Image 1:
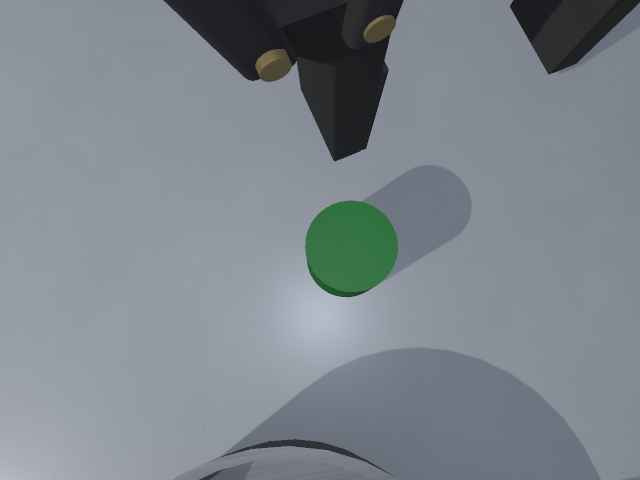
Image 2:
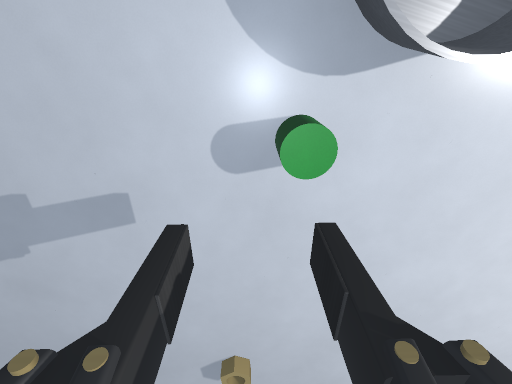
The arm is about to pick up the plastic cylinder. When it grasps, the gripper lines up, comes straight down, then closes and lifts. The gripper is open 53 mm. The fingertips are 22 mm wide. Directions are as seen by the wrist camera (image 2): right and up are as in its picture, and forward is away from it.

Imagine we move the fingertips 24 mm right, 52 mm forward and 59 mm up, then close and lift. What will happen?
It's held firmly, and lifts cleanly.
